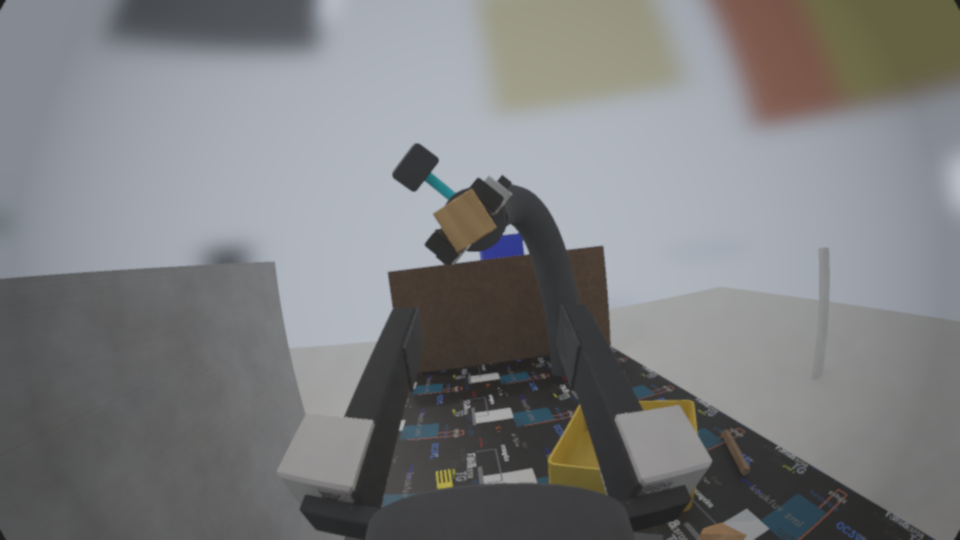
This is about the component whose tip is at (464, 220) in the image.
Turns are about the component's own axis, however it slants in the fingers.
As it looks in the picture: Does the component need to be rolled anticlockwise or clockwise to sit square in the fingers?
anticlockwise
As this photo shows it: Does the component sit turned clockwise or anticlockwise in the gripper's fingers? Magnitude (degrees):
clockwise, 18.5°
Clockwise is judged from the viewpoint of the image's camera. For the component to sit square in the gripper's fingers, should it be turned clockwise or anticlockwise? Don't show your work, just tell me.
anticlockwise
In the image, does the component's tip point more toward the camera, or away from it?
toward
